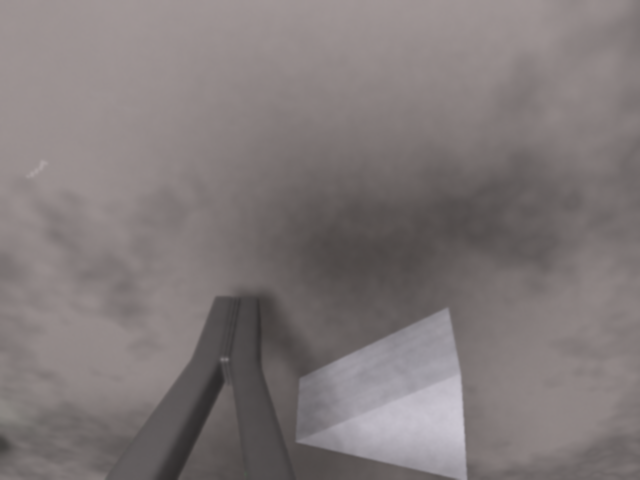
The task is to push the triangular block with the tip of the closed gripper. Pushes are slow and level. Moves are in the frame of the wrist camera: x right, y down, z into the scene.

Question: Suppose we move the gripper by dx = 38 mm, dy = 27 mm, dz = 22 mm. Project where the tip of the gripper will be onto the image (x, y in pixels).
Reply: (392, 400)

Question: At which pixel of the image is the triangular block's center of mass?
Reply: (403, 402)

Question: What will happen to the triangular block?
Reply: It slides along with almost no turn.

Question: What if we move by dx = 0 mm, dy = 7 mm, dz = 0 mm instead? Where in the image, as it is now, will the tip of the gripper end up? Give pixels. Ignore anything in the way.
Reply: (238, 339)
